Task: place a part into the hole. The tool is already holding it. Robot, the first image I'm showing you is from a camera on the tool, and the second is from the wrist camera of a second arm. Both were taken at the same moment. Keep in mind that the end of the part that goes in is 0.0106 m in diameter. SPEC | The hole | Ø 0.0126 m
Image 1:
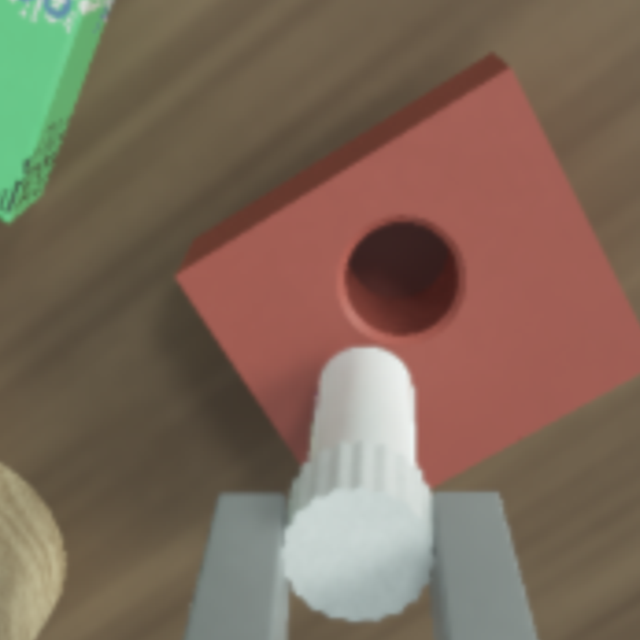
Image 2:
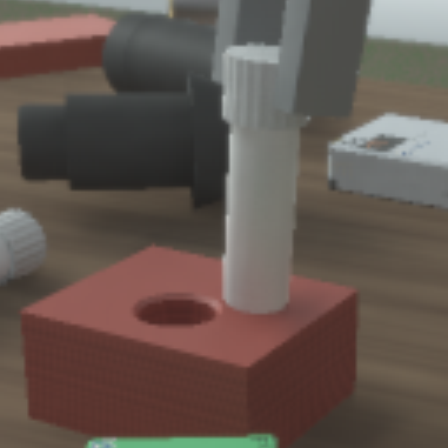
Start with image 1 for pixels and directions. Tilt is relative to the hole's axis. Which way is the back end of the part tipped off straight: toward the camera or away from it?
The back end is tipped away from the camera.

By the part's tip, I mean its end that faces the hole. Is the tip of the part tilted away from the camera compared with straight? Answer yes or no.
no

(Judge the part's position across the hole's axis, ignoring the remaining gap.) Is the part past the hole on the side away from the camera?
Yes

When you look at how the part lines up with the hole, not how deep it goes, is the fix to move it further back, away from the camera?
No

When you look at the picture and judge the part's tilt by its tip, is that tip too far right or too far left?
The tip is too far right.

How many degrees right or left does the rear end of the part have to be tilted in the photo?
2° right.

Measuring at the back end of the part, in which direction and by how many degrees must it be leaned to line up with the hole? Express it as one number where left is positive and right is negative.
-2°

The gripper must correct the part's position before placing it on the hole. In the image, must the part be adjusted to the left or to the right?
To the right

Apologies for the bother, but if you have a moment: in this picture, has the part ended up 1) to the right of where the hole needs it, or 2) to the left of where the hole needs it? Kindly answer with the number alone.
2
